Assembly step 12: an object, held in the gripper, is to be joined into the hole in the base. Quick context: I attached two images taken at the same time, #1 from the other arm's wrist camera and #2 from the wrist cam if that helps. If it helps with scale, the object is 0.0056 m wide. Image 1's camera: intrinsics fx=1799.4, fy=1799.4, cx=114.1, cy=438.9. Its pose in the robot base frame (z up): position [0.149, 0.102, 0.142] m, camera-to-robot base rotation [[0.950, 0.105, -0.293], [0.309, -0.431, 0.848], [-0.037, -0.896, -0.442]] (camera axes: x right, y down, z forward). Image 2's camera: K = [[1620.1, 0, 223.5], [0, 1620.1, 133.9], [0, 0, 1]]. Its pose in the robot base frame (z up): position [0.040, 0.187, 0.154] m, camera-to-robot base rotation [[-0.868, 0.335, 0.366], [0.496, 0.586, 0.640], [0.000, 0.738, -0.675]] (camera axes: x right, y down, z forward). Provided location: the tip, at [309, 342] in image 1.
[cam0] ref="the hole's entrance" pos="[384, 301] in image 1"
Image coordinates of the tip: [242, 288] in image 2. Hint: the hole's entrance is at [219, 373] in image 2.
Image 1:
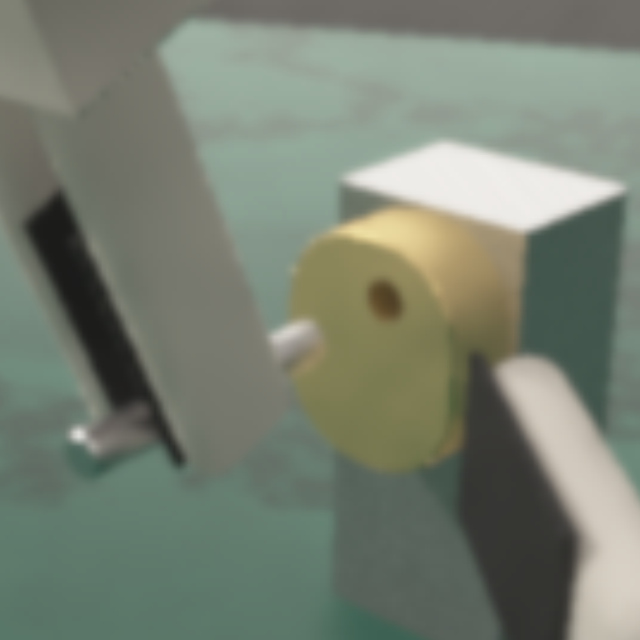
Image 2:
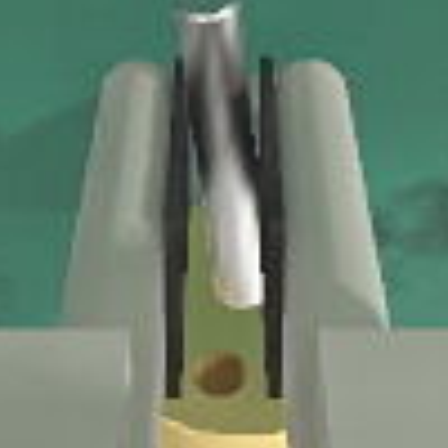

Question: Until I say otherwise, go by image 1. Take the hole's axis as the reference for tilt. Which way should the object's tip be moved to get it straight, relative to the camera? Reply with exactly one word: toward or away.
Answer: toward
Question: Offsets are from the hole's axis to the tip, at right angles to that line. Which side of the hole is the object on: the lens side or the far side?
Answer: the far side
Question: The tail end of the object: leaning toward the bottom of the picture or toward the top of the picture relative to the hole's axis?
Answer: Down
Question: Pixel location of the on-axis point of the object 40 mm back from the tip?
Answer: [86, 454]
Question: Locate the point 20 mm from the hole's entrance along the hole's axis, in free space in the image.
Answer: [276, 347]
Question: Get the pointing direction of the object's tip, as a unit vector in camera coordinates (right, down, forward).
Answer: [0.68, -0.34, 0.65]
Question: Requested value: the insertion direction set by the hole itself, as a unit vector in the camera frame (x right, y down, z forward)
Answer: [0.74, -0.32, 0.59]
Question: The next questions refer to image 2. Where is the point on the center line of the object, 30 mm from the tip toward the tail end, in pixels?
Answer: [217, 86]
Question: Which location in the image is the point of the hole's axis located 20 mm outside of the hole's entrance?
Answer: [219, 257]
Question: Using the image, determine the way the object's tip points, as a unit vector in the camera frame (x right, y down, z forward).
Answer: [0.08, 0.67, 0.74]
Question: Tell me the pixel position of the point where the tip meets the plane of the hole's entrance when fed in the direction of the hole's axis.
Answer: [241, 352]
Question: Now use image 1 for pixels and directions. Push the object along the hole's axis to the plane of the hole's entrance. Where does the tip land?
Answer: [370, 316]
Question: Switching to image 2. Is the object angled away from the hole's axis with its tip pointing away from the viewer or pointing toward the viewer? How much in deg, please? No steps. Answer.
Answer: 0°
